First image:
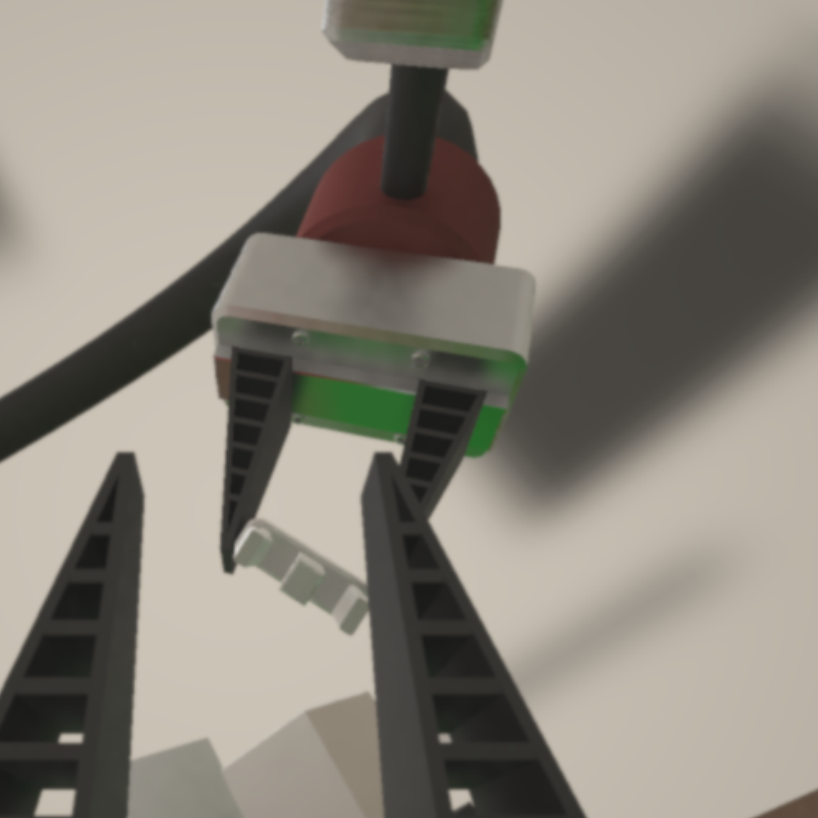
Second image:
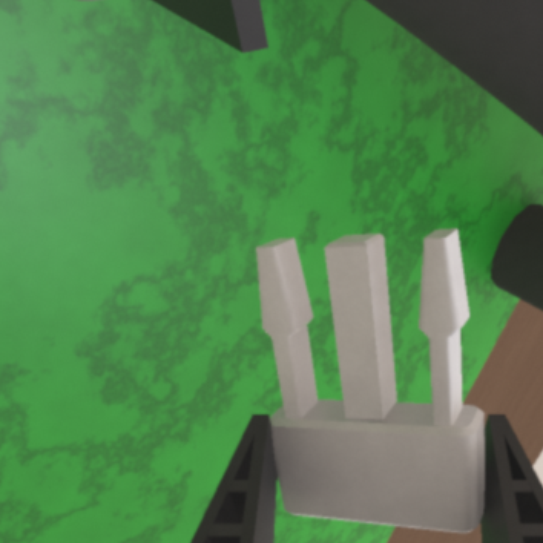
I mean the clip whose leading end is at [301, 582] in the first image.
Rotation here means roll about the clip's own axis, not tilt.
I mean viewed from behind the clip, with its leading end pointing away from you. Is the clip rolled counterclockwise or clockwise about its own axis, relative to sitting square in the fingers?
counterclockwise
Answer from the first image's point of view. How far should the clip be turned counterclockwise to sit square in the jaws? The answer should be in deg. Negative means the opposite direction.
19.5
